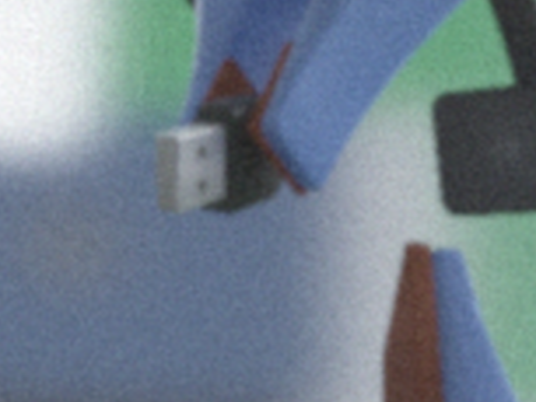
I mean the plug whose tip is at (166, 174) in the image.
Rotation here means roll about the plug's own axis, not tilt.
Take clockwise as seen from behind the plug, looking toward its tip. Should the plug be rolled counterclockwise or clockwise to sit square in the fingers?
Clockwise
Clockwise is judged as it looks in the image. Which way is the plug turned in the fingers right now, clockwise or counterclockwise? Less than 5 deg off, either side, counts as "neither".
Clockwise
